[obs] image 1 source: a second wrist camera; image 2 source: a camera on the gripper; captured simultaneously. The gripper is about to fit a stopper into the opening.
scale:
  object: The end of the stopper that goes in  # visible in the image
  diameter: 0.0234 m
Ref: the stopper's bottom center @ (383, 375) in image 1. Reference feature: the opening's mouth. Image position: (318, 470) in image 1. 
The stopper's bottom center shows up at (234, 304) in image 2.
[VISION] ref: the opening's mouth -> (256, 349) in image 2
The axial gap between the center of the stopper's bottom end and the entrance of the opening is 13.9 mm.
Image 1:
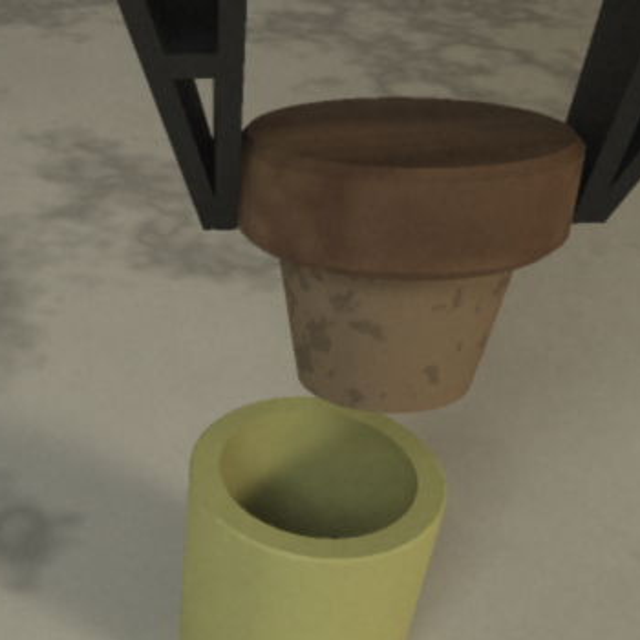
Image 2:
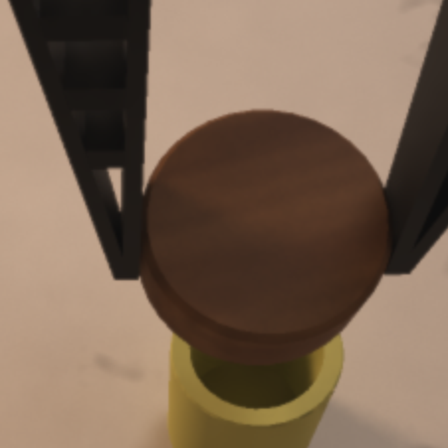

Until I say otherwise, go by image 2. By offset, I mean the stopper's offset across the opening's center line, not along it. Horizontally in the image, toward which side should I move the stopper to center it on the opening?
The right.
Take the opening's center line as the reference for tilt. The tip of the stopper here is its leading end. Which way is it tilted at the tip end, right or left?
left
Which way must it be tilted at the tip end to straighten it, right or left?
right
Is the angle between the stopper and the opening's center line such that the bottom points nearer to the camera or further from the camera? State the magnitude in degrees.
9° further
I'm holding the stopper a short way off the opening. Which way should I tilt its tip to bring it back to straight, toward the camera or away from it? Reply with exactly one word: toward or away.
toward
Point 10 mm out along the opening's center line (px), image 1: (330, 401)
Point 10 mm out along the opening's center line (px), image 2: (263, 317)
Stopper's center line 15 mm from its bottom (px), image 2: (251, 259)
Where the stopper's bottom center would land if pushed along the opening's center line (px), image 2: (226, 350)
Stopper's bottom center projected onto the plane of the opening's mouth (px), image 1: (362, 473)
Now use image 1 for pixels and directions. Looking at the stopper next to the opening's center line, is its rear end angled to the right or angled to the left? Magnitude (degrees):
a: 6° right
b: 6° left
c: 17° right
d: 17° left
b
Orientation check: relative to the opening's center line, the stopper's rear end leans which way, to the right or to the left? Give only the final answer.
Left
